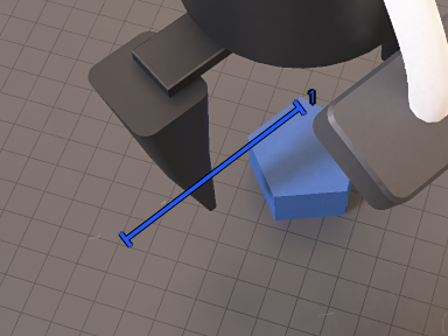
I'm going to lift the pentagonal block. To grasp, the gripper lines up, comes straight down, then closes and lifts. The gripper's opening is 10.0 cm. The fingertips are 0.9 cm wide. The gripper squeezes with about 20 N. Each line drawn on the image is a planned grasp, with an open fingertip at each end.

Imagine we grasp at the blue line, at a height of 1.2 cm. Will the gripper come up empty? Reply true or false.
true
